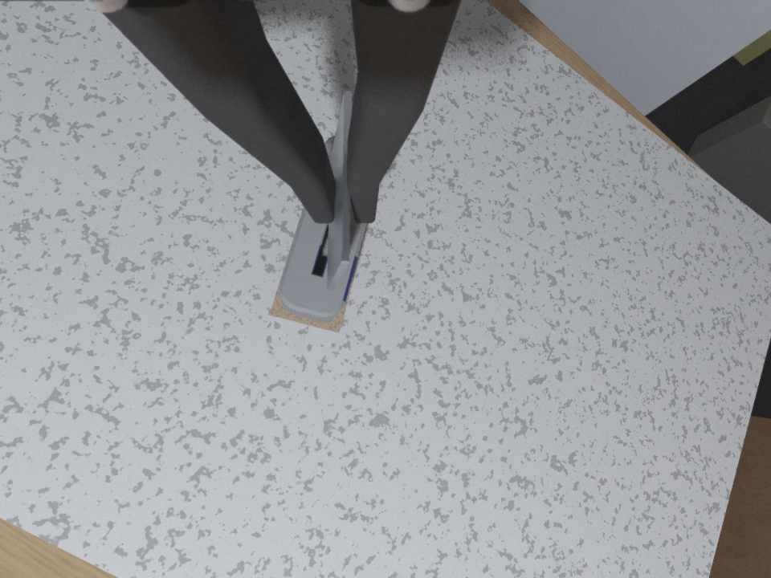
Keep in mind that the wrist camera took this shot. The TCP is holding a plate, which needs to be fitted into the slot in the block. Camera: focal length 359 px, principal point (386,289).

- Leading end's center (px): (331,222)
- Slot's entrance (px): (336,211)
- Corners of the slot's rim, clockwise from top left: (349,151), (357,154), (321,275), (312,273)
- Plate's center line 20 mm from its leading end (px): (338,200)
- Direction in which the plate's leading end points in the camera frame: [-0.26, 0.20, 0.95]
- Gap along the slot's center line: 0.005 m
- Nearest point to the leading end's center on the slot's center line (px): (337,206)
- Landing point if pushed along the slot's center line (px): (330,226)
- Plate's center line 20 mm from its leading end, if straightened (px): (336,202)
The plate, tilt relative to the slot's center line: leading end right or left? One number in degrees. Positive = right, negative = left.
-1.3
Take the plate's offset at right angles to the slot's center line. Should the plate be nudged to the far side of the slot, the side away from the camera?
Yes
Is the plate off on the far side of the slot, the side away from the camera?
No
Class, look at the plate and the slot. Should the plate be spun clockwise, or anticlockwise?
clockwise
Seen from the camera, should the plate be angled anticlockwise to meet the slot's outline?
No
